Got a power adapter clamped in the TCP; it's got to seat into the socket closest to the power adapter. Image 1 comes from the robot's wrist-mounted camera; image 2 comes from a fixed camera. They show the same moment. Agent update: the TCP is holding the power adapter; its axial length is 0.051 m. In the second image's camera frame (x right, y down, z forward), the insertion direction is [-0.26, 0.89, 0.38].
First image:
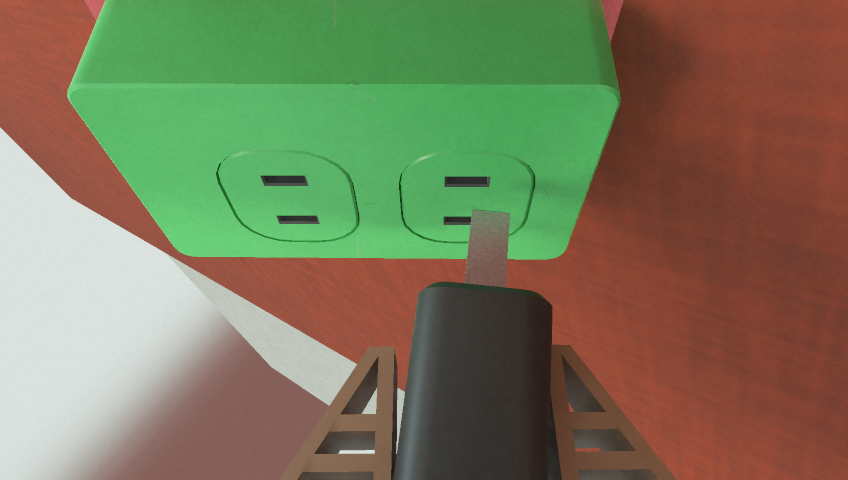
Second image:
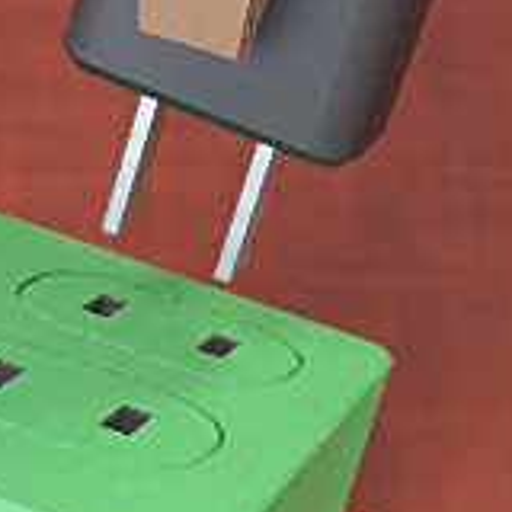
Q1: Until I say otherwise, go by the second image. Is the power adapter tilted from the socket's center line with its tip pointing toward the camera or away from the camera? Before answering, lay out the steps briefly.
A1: Tip at (173, 250)
10 mm back along its center line: (202, 161)
If it were straight, that would be at (199, 157)
The difference has a component of 2.3 px toward the camera
At about 2.01 px/mm, that's 2.3 / 2.01 = 1.1 mm
Its rear end leans asin(1.1 / 10) = 6° that way, so its tip points away from the camera
=> away
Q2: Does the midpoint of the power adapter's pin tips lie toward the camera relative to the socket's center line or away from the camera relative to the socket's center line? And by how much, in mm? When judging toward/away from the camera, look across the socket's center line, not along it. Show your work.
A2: The second image: tip at (173, 250), socket at (161, 325)
The first image: tip at (488, 229), socket at (465, 202)
Let g be the gap along the axis, d the offset away from the second image's camera, and s the offset to the right in the second image
s ≈ -0.9 mm
In the second image it looks 7.8 mm out along the axis: 0.96 g + 0.27 d = 7.8
In the first image it looks 3.8 mm across the axis (right is positive): 0.99 d + 0.16 s = 3.8
Solving: g = 7.0 mm, d = 4.0 mm
=> away, 4.0 mm
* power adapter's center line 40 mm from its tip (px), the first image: (468, 470)
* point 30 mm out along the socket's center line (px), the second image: (241, 41)
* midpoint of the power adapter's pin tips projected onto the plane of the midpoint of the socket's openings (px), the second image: (155, 313)
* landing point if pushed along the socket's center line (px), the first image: (486, 196)
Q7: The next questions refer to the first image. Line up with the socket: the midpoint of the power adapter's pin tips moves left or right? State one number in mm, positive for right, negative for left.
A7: -3.8
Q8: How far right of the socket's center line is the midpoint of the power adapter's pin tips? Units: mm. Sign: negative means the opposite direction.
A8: 3.8
